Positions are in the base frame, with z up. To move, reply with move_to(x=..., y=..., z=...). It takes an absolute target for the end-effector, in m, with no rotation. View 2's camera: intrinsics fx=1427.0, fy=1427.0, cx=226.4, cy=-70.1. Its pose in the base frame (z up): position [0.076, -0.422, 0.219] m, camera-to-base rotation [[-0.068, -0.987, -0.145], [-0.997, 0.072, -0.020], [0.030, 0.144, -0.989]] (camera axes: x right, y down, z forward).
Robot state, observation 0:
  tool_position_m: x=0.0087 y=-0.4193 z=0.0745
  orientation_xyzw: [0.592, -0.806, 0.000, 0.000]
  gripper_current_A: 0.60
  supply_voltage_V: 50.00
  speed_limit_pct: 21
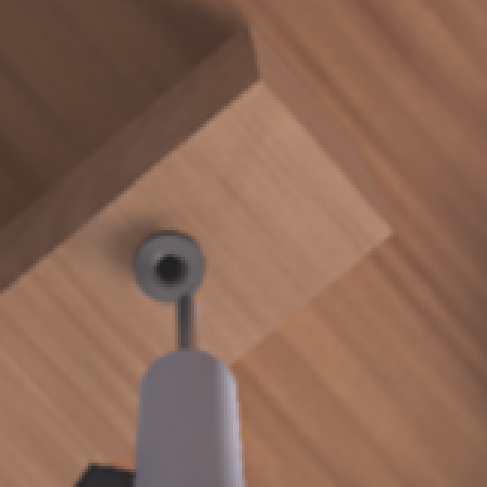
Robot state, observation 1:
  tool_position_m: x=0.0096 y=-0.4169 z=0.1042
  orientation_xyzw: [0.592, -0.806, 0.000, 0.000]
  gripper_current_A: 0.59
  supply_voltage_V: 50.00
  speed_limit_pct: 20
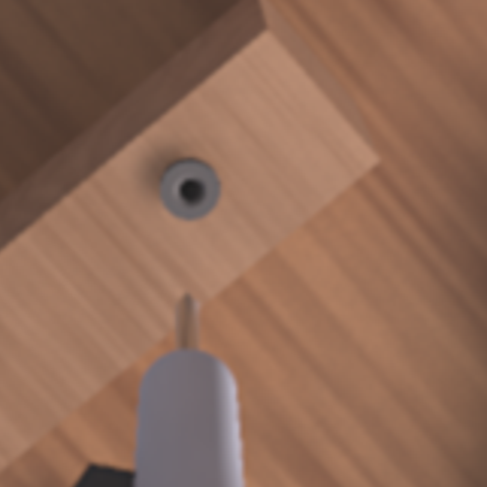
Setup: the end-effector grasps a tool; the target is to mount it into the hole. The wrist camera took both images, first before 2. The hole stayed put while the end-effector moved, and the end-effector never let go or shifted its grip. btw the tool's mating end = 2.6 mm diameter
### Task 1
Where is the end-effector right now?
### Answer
x=0.0096 y=-0.4169 z=0.1042
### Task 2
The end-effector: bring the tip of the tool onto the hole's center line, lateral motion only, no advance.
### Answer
move_to(x=0.0117, y=-0.4176, z=0.1042)
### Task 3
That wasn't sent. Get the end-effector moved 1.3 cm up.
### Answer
move_to(x=0.0096, y=-0.4169, z=0.1172)
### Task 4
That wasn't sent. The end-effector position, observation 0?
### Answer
x=0.0087 y=-0.4193 z=0.0745
